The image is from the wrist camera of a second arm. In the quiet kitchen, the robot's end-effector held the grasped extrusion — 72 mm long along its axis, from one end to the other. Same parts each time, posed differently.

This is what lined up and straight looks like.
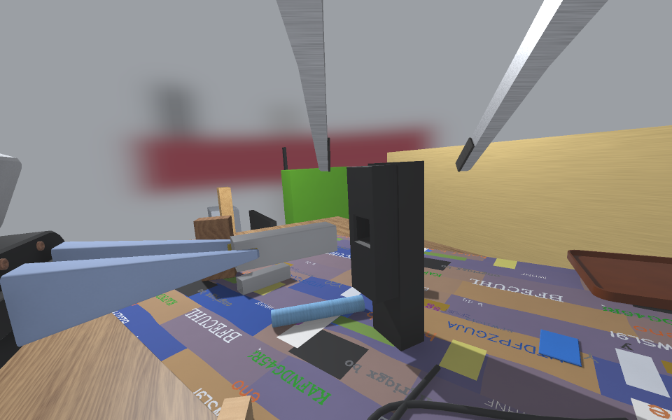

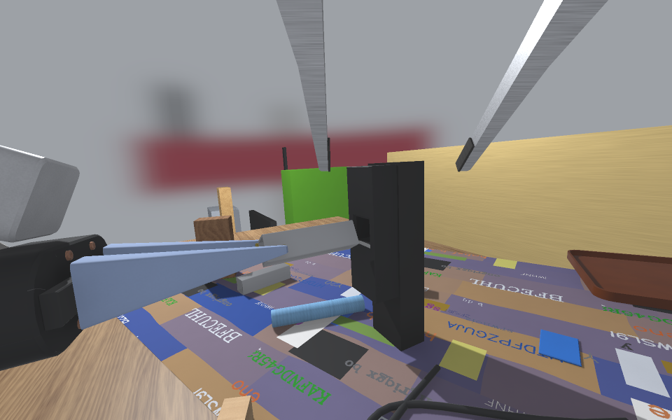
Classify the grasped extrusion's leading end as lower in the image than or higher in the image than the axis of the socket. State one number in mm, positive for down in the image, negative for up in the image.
2.0
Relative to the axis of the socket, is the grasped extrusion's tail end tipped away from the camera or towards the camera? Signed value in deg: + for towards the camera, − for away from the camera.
0
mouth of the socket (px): x=361, y=230
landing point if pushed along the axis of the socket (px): x=358, y=233
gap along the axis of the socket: 8.0 mm

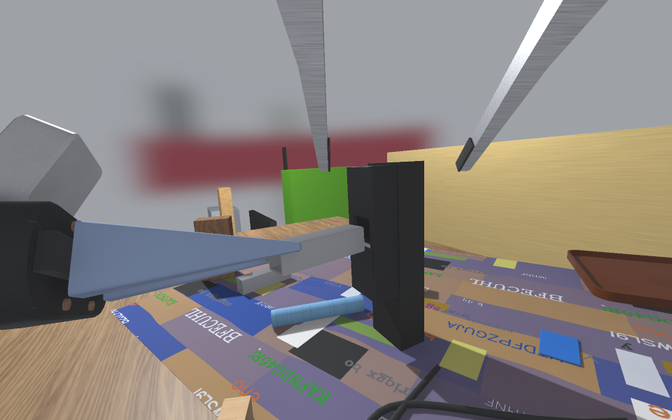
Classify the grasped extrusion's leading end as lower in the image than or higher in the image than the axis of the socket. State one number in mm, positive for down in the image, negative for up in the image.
4.7
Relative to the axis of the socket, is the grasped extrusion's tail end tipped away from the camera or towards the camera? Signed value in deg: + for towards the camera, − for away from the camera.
10
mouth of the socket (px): x=361, y=230
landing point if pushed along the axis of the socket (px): x=361, y=236
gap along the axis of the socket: 5.2 mm

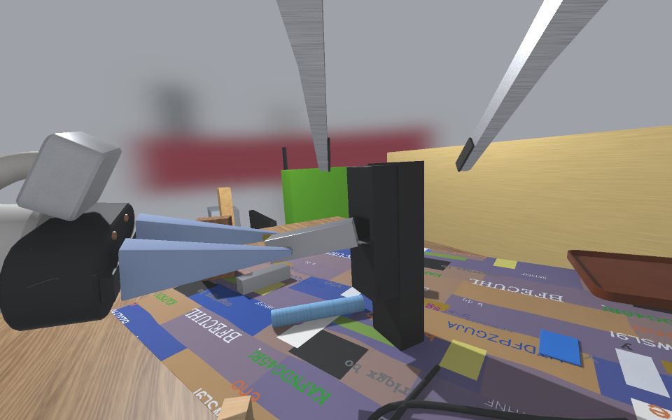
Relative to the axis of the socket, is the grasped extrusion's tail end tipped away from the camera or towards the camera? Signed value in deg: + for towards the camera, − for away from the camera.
-35
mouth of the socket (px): x=361, y=230
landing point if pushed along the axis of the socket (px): x=362, y=230
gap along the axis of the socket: 7.1 mm

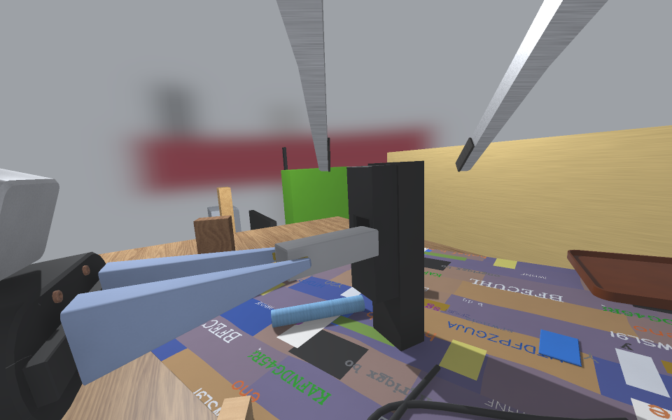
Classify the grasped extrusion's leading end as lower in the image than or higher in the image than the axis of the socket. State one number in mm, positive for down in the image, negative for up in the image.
9.0
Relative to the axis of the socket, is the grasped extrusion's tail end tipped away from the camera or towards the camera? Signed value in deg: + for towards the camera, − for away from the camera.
7
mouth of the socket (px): x=361, y=230
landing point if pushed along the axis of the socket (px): x=373, y=239
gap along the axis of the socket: 3.3 mm

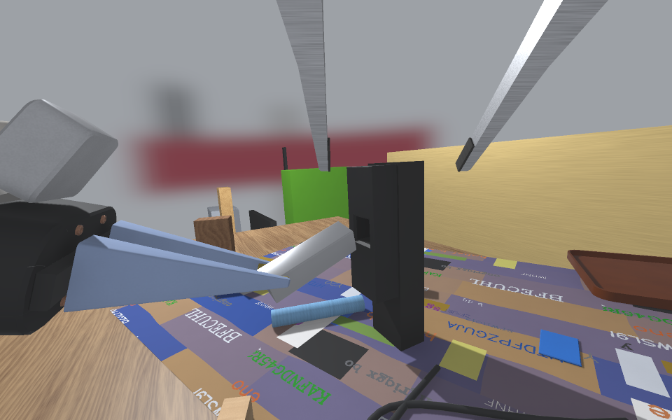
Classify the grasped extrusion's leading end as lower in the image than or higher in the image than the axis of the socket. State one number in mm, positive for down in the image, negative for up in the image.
1.9
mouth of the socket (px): x=361, y=230
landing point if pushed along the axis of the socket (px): x=361, y=232
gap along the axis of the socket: 13.5 mm

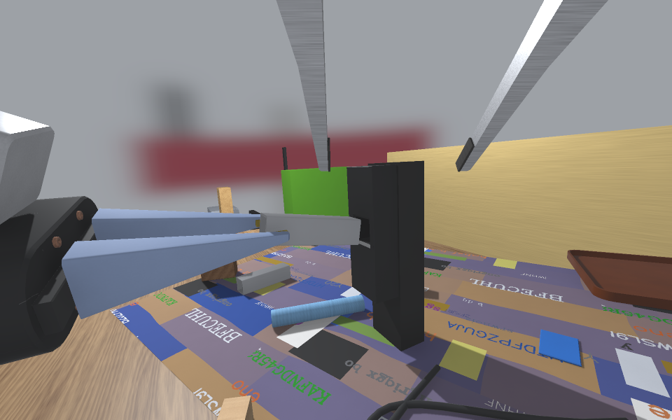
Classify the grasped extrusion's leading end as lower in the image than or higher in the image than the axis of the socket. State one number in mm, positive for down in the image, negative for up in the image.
-1.2
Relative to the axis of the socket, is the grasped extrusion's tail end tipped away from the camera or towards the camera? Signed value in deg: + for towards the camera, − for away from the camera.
2
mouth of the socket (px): x=361, y=230
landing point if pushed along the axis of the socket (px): x=362, y=228
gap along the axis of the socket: 8.5 mm

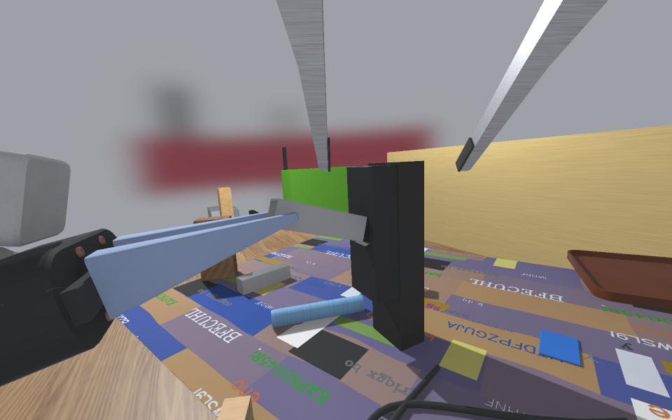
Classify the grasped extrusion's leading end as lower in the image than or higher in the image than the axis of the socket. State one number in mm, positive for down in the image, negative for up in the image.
-2.2
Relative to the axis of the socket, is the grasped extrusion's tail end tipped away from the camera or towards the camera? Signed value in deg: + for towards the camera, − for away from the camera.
5
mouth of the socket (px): x=361, y=230
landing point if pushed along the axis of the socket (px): x=361, y=227
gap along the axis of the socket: 3.3 mm
